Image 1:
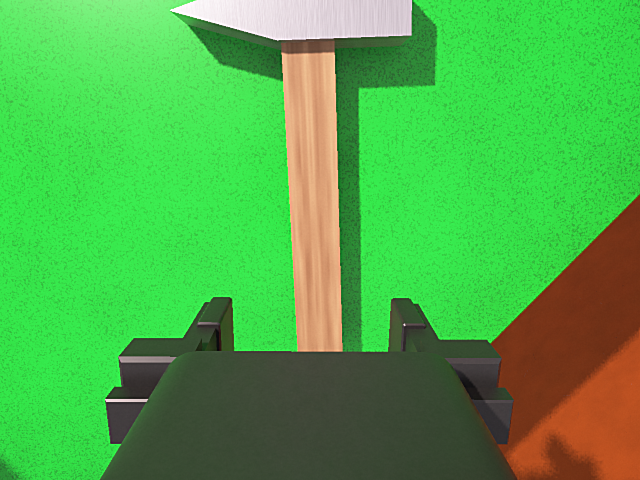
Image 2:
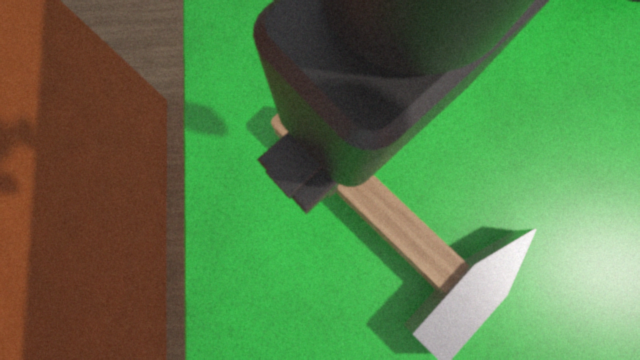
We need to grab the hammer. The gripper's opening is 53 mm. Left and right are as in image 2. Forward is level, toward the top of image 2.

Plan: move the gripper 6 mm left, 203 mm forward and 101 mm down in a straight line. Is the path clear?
Yes.
